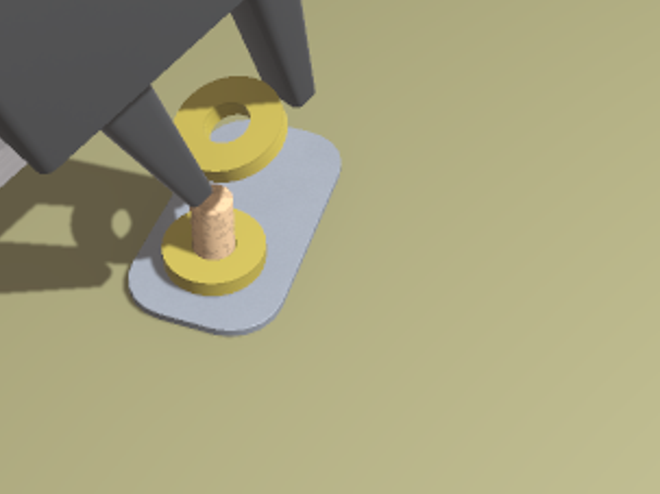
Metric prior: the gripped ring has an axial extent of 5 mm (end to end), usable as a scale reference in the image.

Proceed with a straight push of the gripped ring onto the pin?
No. Swing the gripped ring's rear end 16 deg to the right and 12 deg further from the camera, pivoting on its bottom. Shift the gripped ring 5 mm to the left. Then guide it straight on.
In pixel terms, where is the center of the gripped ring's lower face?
(233, 134)
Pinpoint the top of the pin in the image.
(211, 198)
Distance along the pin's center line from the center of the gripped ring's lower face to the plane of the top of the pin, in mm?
19 mm
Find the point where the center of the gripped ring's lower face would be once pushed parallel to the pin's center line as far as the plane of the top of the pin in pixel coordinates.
(236, 198)
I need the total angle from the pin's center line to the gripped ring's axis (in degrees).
20
